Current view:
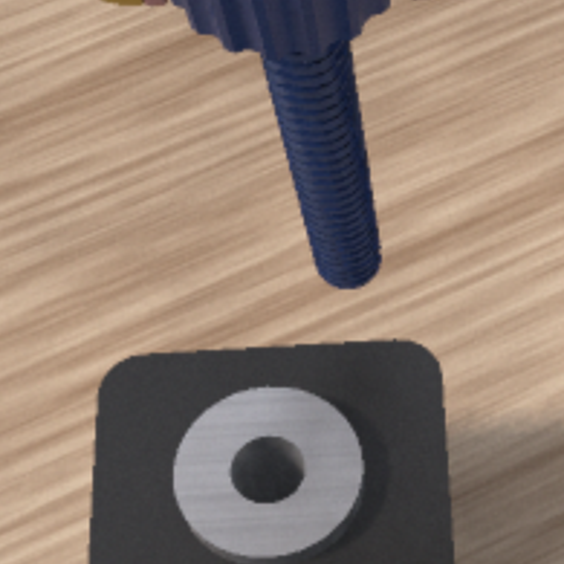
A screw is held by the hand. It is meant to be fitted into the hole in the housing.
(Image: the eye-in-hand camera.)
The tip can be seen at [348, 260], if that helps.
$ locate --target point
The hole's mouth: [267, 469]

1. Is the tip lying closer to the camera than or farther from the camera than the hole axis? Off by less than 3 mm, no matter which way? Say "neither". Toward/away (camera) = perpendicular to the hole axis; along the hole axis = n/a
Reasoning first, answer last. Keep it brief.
Tip at [348, 260], hole at [267, 469]
Gap along the axis ≈ 9.3 mm
Pushed straight in, it lands at [355, 307]
Its miss has a component of 140.5 px farther from the camera
Scale that way ≈ 7.18 px/mm
Offset = 140.5 / 7.18 = 19.6 mm
So: Farther

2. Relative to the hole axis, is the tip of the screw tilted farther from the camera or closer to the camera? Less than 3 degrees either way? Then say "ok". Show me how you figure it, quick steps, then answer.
Tip at [348, 260]
30 mm back along its center line: [315, 97]
If it were straight, that would be at [320, 57]
The difference has a component of 34.8 px closer to the camera
At about 8.45 px/mm, that's 34.8 / 8.45 = 4.1 mm
Its tail end leans asin(4.1 / 30) = 8° that way, so its tip points farther from the camera
So: Farther

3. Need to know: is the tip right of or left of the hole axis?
Right

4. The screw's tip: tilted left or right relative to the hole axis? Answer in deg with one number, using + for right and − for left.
3
